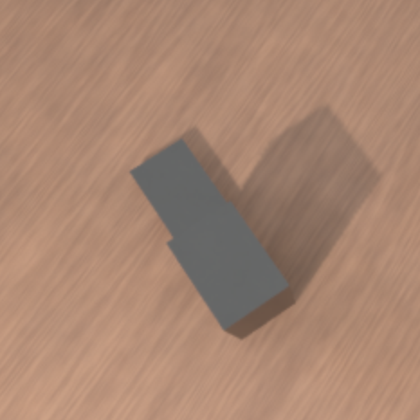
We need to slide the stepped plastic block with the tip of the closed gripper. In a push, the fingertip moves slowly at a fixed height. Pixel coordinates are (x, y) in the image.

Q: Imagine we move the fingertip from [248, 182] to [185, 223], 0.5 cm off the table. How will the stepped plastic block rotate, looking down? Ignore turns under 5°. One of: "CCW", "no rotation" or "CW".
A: CCW
